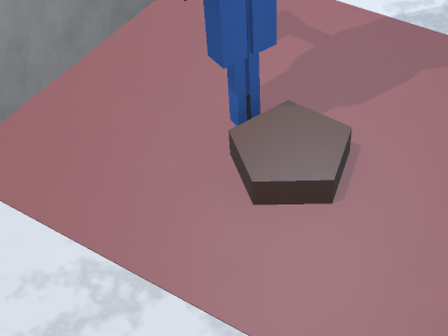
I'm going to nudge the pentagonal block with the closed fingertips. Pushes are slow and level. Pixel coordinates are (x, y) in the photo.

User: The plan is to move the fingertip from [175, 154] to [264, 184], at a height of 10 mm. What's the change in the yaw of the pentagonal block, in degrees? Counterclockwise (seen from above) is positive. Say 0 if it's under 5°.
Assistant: 27
